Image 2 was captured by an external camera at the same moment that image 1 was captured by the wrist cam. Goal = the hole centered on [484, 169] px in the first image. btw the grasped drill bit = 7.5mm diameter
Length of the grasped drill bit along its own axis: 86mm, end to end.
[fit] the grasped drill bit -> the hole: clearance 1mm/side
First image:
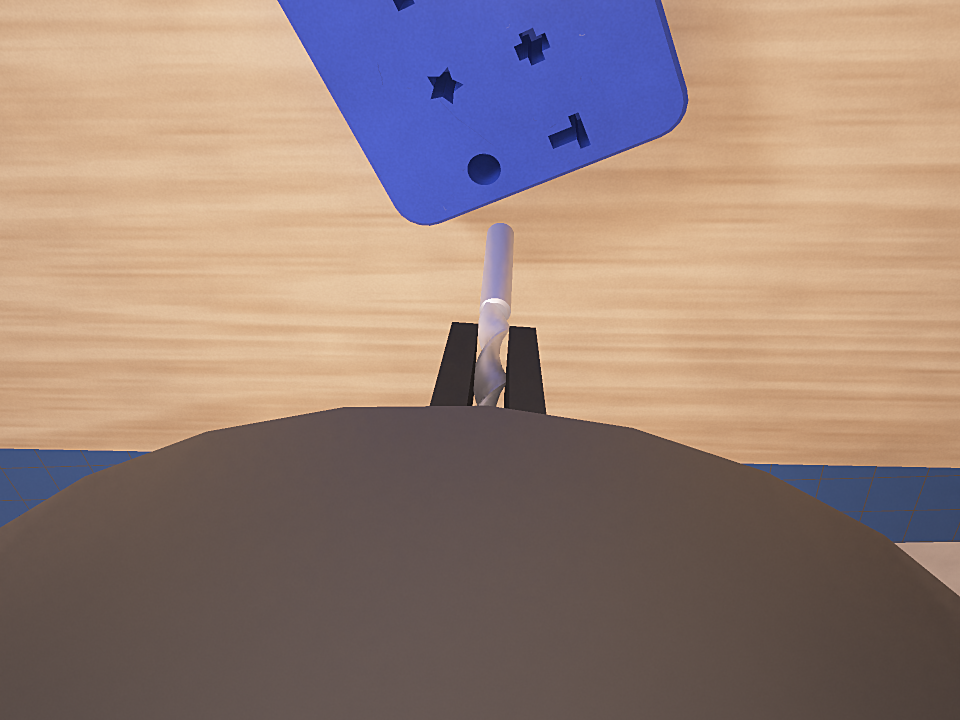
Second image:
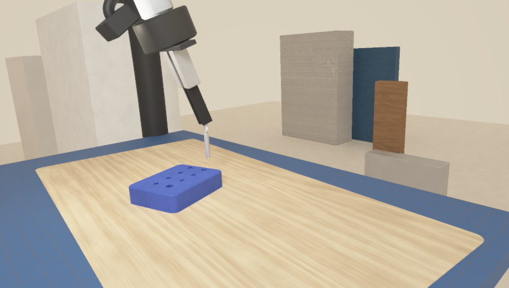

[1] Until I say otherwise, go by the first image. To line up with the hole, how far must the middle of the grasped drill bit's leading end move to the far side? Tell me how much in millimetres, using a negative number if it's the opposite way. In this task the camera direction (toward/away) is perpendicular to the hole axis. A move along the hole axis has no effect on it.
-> -10.9
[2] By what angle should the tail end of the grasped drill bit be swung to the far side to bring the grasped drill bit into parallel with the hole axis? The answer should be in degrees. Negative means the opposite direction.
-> 0.0
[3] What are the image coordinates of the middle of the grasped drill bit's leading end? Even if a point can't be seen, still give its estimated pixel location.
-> (500, 233)
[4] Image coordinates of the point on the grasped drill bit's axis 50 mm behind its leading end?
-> (493, 341)
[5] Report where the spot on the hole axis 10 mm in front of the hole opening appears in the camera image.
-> (482, 185)
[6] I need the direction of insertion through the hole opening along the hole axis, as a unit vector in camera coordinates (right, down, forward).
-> [0.06, -0.62, 0.79]
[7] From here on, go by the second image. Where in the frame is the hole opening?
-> (204, 169)
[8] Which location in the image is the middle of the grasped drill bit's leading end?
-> (208, 157)
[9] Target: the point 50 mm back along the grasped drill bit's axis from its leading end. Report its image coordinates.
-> (205, 126)
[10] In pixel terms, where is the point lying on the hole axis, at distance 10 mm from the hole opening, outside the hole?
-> (203, 163)
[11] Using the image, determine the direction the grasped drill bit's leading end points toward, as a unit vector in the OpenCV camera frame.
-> [0.04, 0.97, 0.23]
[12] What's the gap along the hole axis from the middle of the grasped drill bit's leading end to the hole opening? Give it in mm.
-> 16.5 mm
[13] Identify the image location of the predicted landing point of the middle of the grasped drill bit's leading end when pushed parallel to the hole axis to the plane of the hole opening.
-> (208, 167)
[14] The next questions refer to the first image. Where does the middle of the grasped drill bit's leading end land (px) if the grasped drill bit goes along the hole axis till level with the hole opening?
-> (502, 206)
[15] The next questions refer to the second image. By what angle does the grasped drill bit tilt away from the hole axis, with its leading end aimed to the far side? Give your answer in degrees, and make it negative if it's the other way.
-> 0.0
